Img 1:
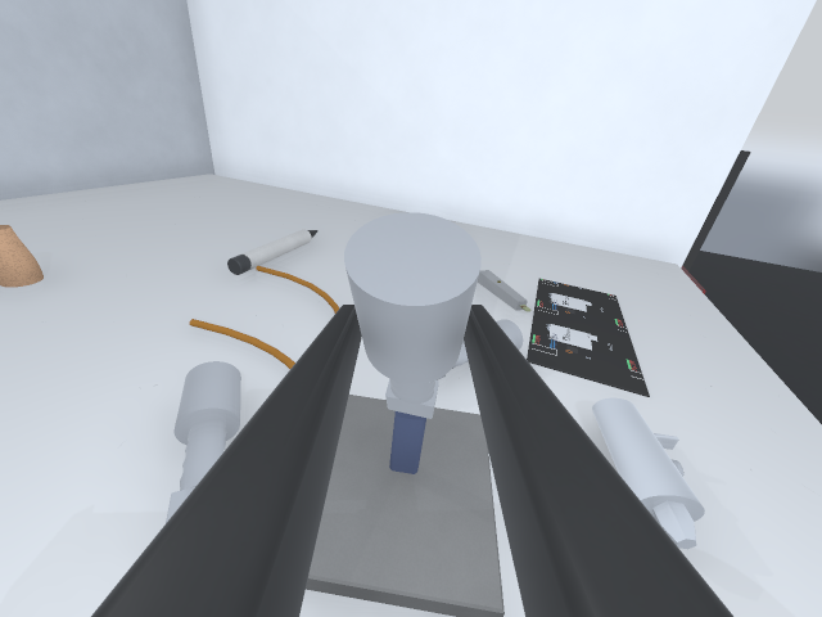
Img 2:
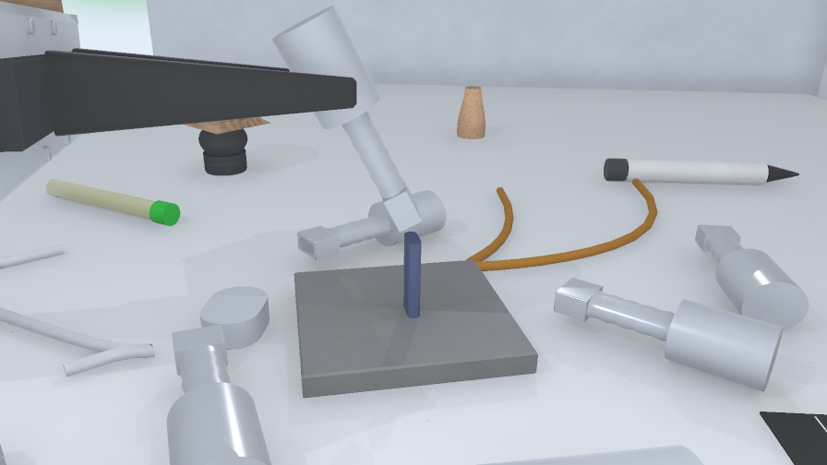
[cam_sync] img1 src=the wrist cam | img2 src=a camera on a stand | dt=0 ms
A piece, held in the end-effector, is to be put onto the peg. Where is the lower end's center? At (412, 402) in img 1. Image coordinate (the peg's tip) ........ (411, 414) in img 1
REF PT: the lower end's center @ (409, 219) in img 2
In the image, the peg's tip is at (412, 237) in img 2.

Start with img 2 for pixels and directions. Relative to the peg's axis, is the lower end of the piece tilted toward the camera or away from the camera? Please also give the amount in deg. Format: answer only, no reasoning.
away, 3°

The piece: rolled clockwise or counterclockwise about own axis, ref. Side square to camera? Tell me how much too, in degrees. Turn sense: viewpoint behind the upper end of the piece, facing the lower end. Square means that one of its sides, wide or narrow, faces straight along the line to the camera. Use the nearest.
clockwise, 5°

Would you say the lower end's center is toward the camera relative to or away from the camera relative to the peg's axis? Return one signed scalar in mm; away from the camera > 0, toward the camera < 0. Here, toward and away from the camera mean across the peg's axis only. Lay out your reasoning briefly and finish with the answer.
Img 2: lower end at (409, 219), peg at (412, 237)
Img 1: lower end at (412, 402), peg at (411, 414)
Let g be the gap along the axis, d the offset away from img 2's camera, and s the offset to the right in img 2
s ≈ -1.7 mm
In img 2 it looks 7.7 mm out along the axis: 0.92 g + 0.39 d = 7.7
In img 1 it looks -0.1 mm across the axis (right is positive): -0.98 d + 0.21 s = -0.1
Solving: g = 8.5 mm, d = -0.3 mm
So: -0.3

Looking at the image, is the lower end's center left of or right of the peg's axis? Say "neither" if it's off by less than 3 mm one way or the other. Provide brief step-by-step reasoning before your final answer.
Lower end at (409, 219), peg at (412, 237)
Gap along the axis ≈ 8.4 mm
Pushed straight on, it lands at (408, 237)
Its miss has a component of 3.9 px left
Scale that way ≈ 2.39 px/mm
Offset = 3.9 / 2.39 = 1.6 mm
So: neither

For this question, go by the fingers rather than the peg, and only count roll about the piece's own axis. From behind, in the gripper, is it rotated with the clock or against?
with

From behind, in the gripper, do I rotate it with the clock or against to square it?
against

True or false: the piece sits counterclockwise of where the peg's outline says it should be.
False.

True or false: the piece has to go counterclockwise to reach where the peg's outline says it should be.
True.

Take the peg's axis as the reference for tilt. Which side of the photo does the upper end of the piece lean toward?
The left.

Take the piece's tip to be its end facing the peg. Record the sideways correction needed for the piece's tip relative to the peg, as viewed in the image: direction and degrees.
Left, 27°
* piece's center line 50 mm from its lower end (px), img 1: (412, 342)
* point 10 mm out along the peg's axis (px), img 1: (413, 396)
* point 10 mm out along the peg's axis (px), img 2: (413, 215)
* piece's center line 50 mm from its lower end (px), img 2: (351, 112)
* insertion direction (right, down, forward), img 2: [-0.02, 0.92, 0.38]
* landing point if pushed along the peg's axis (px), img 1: (410, 417)
